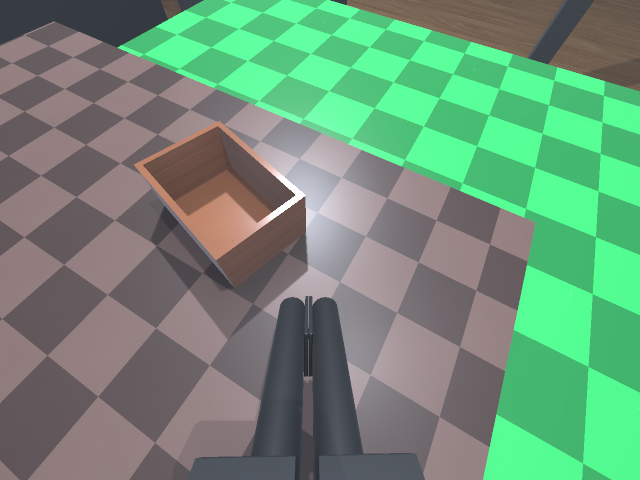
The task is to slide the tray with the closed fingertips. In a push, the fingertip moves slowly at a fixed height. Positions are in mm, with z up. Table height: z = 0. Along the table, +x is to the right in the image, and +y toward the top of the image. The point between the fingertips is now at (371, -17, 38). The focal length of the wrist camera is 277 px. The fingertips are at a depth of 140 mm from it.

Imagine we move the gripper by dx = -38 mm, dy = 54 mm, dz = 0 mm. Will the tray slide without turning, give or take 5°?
Yes.

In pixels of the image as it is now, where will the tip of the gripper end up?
(247, 223)

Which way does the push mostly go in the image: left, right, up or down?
up

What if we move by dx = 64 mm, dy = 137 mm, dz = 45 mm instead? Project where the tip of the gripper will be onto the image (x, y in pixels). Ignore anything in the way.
(416, 73)

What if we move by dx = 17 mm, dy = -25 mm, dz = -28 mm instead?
(338, 373)
